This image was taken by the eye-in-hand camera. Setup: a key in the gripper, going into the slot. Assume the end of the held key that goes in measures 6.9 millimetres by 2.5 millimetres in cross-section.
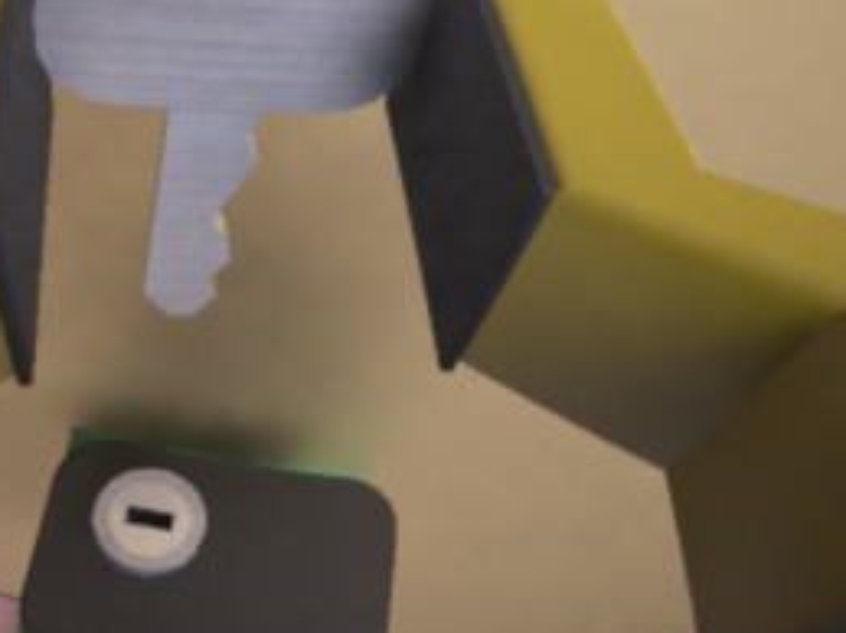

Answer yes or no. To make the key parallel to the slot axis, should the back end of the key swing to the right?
No

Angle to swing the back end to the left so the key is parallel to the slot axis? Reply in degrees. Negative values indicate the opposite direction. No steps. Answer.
2

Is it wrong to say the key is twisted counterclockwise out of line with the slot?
No

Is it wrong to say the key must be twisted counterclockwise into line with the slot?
Yes

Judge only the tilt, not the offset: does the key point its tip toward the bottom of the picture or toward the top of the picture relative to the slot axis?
Down

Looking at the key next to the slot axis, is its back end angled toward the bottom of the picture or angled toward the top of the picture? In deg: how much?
Up, 10°

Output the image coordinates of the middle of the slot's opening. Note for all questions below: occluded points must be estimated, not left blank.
(149, 518)

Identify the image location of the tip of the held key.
(179, 303)

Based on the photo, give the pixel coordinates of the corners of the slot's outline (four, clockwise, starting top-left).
(128, 505), (175, 514), (171, 532), (123, 523)

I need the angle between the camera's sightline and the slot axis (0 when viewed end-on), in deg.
15°

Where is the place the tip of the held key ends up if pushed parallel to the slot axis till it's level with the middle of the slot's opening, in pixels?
(132, 524)

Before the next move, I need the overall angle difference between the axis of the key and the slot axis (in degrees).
10°
